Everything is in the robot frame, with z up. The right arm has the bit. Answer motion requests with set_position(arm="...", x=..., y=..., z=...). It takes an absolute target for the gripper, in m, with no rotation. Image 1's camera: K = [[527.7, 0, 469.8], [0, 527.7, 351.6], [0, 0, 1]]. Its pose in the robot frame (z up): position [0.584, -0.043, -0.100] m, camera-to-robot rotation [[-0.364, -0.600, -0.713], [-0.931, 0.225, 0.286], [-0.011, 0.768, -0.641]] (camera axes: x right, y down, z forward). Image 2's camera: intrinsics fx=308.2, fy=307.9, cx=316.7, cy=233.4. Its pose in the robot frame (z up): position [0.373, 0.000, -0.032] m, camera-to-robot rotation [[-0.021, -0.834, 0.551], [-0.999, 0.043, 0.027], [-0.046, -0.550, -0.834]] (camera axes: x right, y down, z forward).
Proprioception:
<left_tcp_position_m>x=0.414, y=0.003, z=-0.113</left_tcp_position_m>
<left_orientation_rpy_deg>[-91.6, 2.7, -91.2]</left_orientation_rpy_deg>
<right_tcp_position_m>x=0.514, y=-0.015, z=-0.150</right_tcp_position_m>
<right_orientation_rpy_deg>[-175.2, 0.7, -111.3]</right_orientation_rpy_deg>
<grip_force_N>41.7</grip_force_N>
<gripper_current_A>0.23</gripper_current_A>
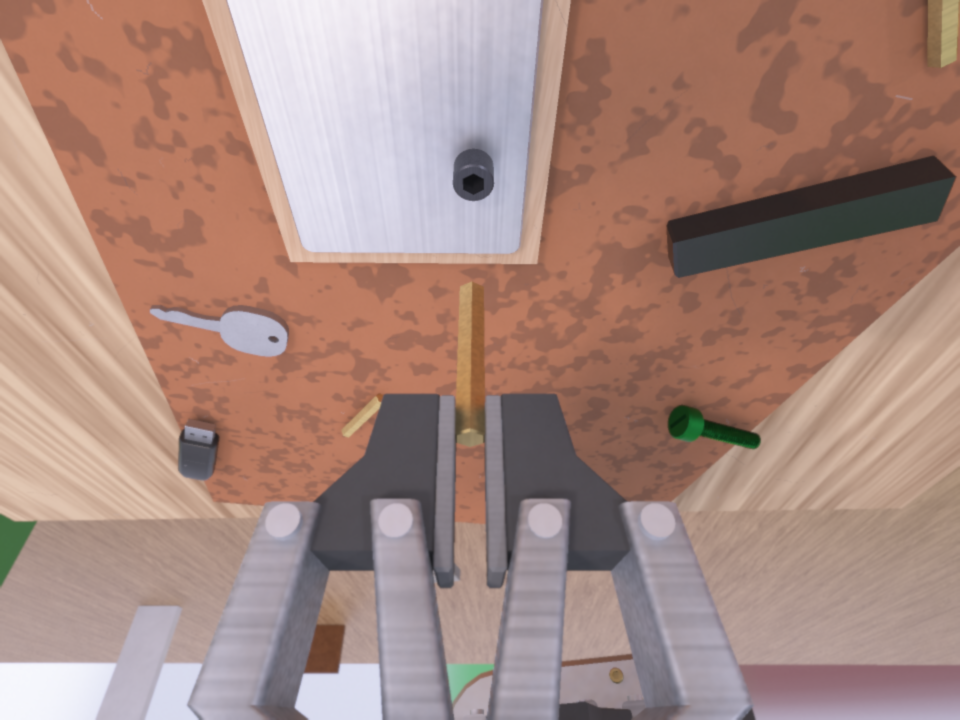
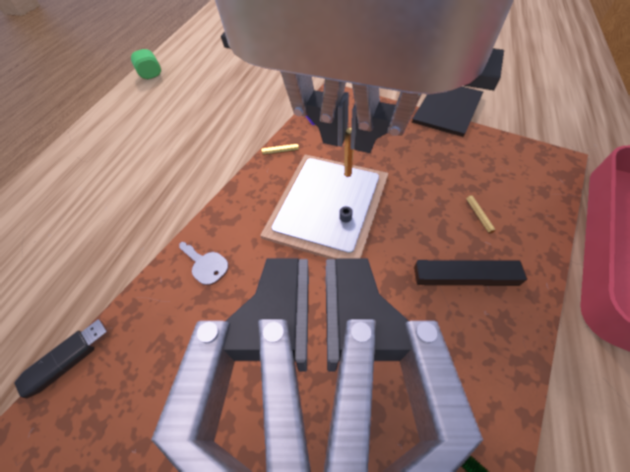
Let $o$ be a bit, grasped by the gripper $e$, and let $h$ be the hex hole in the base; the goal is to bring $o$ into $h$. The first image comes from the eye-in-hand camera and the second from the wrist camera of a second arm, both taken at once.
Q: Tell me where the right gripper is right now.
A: x=0.514, y=-0.015, z=-0.150
